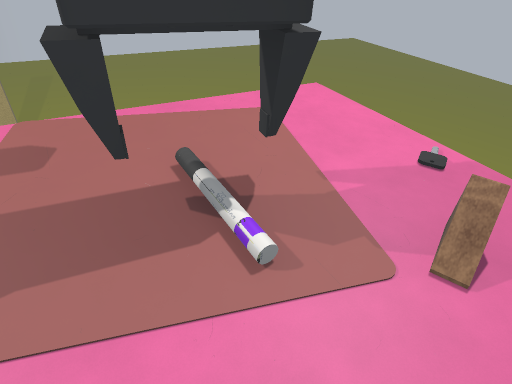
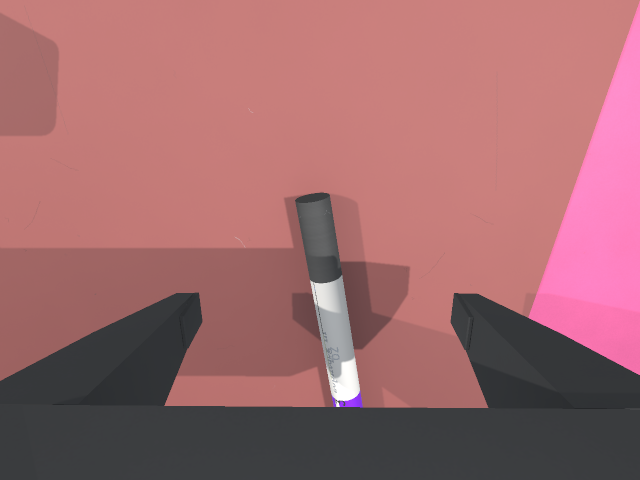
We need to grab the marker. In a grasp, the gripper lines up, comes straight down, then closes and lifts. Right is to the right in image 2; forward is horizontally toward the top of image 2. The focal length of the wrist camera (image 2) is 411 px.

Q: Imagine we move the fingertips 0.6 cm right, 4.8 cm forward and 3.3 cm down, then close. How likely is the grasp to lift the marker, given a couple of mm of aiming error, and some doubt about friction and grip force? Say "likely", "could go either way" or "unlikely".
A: unlikely
